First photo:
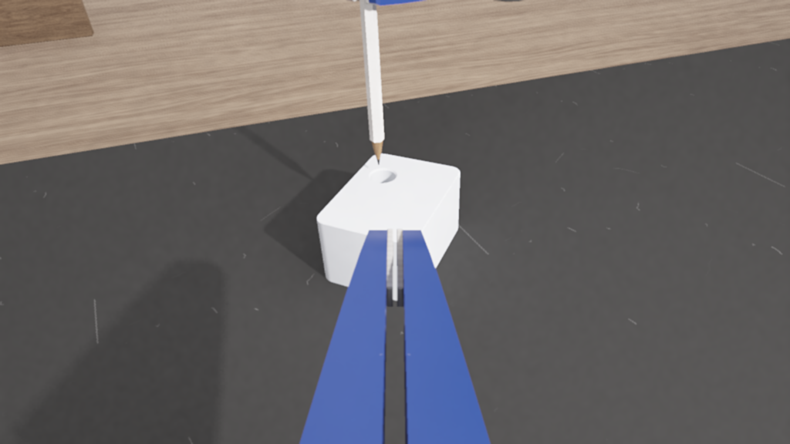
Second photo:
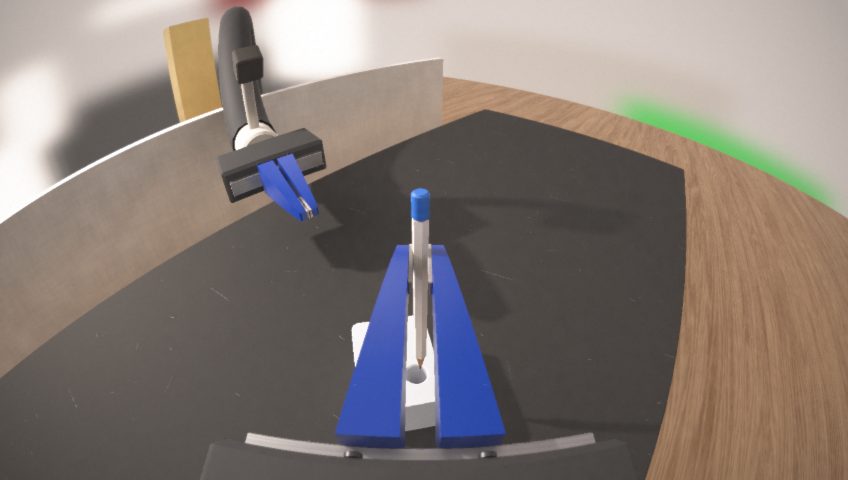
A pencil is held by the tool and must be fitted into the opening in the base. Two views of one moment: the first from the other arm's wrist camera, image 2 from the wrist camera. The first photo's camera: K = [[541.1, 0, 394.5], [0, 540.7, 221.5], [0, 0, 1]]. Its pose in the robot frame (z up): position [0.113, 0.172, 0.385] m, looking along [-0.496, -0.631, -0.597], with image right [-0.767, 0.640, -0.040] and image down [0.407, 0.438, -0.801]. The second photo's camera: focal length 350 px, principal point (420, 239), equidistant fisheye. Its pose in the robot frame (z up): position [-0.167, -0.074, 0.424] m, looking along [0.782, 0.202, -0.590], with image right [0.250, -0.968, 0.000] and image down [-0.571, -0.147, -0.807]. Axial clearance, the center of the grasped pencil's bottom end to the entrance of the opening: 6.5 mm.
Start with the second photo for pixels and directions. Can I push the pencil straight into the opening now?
Yes. It's lined up and straight, so guide it straight in.
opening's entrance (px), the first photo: (382, 175)
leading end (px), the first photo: (378, 164)
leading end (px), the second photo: (420, 368)
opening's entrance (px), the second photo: (416, 373)
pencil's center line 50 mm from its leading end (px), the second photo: (420, 319)
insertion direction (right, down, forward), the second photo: [0.00, 0.81, 0.59]
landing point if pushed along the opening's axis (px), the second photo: (420, 373)
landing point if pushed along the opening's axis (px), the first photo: (379, 174)
